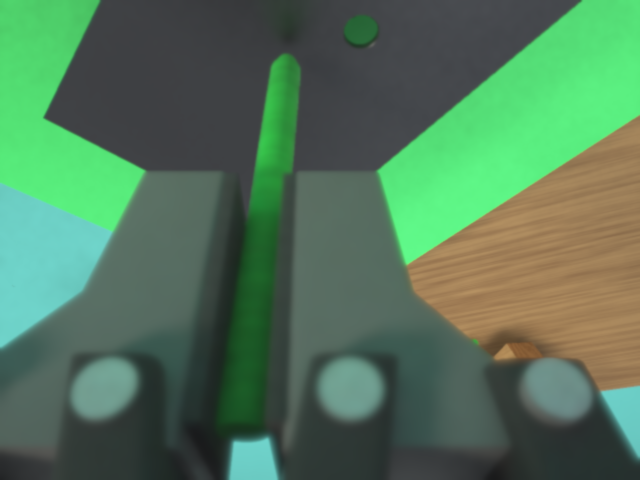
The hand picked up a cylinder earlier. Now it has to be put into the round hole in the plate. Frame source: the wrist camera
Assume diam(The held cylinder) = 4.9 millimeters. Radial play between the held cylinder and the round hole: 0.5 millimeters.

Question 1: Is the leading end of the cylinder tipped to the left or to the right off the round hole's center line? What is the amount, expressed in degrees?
Right, 1.2 degrees
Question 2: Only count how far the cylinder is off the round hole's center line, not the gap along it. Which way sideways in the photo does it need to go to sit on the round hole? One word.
right
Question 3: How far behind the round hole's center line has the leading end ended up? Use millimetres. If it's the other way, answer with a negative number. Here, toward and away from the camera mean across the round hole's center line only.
2.9
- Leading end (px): [286, 62]
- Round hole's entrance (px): [361, 32]
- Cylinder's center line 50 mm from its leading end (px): [256, 309]
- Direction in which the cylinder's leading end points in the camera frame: [0.02, -0.76, 0.65]
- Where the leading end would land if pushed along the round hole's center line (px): [287, 50]
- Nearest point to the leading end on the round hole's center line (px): [362, 44]
